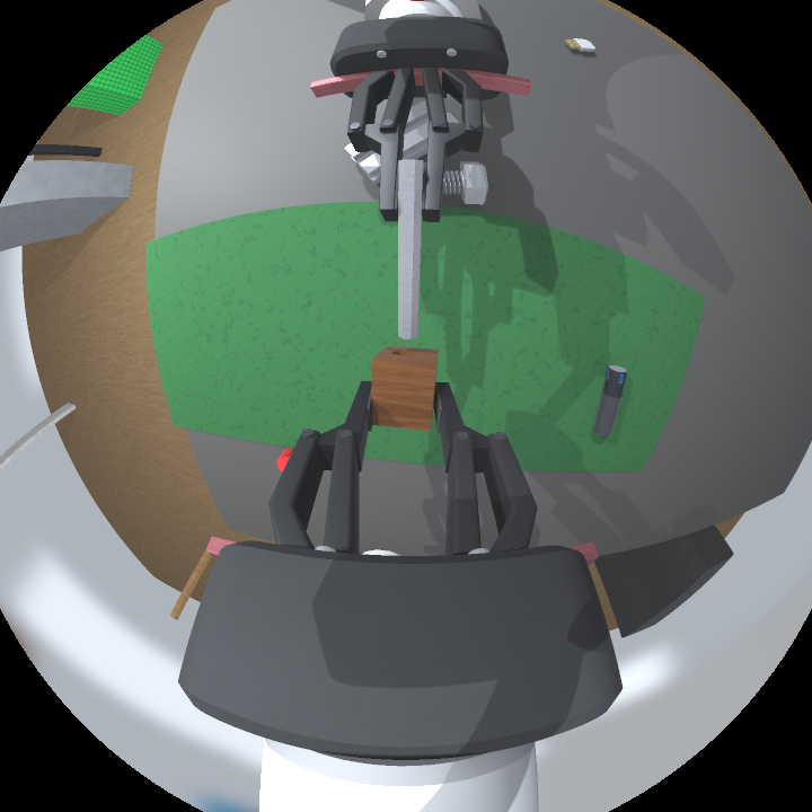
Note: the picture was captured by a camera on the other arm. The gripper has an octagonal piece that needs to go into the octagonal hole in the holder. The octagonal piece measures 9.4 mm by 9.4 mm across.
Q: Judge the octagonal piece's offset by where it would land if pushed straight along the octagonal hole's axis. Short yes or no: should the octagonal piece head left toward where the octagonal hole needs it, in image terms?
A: Yes

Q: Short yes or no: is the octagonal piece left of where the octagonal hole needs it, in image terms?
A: No

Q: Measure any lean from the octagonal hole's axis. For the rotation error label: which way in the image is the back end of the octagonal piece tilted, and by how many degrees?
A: Left, 2°

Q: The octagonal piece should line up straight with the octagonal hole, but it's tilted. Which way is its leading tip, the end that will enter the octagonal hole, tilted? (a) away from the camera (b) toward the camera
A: a

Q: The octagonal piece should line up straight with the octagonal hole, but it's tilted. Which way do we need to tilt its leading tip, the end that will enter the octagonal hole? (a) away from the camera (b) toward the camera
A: b

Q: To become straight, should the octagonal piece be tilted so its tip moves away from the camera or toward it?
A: It should be tilted so its tip moves toward the camera.
